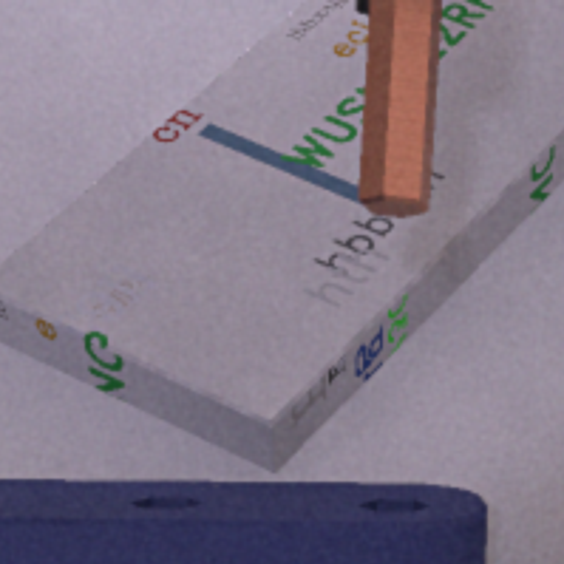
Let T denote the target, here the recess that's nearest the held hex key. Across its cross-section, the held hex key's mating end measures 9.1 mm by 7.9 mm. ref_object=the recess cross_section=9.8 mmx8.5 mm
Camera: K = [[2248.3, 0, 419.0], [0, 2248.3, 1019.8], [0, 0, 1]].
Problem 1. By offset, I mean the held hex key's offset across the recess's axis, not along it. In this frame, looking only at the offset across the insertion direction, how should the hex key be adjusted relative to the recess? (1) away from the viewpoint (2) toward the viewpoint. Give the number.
1
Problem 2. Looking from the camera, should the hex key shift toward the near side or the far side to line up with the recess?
Far side
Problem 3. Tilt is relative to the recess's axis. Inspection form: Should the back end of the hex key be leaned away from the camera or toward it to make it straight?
The back end should be leaned 18° toward the camera.
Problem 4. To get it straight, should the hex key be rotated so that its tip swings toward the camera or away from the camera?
Away from the camera
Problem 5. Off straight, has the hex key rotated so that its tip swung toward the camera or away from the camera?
Toward the camera
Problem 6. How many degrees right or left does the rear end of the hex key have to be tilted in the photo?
3° left.
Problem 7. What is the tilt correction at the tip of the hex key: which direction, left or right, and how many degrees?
Right, 3°
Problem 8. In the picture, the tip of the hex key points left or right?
left
